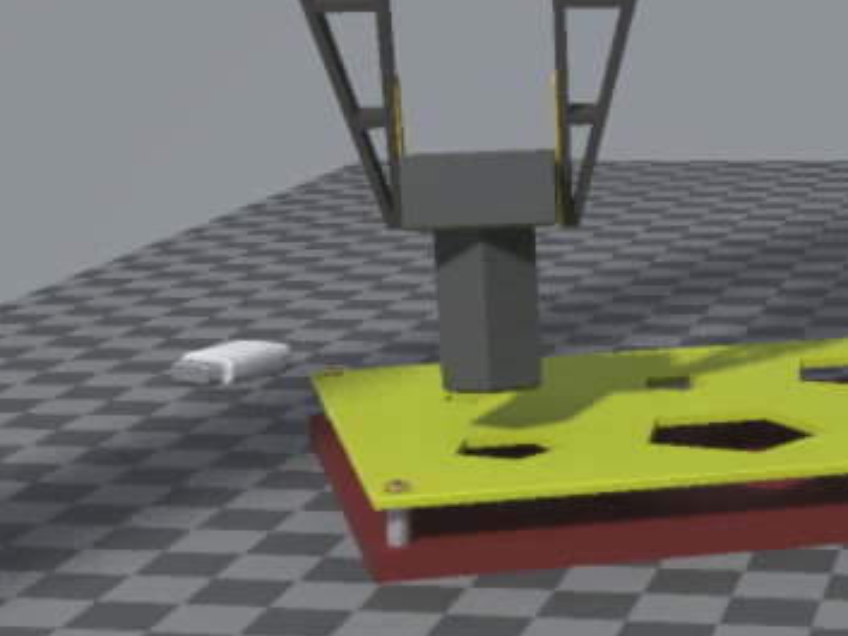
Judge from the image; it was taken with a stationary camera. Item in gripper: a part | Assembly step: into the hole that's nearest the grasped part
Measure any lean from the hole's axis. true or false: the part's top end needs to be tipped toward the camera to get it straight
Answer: true
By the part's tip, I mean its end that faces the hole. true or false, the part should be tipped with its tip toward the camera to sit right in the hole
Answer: false
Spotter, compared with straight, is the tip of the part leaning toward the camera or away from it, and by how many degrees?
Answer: Toward the camera, 7°
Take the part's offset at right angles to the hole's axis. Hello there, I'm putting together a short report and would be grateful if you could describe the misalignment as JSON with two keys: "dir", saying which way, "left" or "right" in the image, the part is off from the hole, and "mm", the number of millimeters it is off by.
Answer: {"dir": "left", "mm": 3}
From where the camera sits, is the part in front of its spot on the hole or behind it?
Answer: behind
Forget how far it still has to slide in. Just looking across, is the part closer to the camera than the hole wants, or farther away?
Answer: farther away
